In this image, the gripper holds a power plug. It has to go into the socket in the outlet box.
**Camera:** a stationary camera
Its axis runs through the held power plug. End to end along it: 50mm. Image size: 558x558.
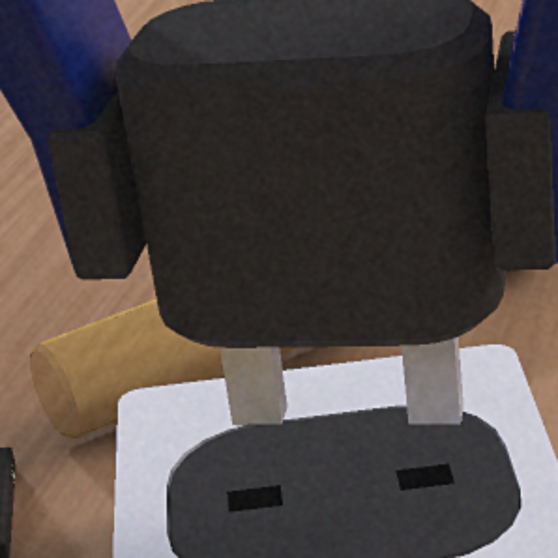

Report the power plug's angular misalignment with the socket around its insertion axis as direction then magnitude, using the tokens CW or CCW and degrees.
CW 14
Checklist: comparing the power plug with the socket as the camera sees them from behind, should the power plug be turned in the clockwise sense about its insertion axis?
No
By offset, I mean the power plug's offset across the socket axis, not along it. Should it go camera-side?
No.
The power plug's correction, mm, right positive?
-1.9 mm
